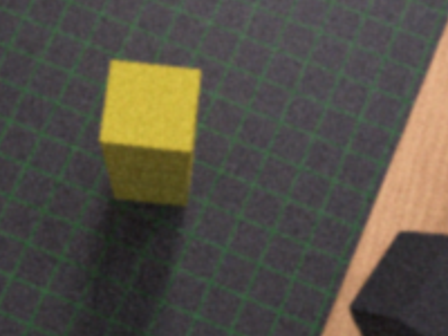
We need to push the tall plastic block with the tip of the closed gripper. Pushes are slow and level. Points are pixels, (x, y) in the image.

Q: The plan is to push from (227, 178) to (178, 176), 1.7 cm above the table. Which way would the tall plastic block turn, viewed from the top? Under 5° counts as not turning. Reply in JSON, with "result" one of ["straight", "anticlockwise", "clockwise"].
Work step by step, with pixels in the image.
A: In the image, it goes mostly left.
The center of mass is at (153, 140). Projected to the push's height, it's at (154, 156).
The push's line passes below the center of mass.
Pushing left, below the center of mass, turns it clockwise.
Answer: {"result": "clockwise"}
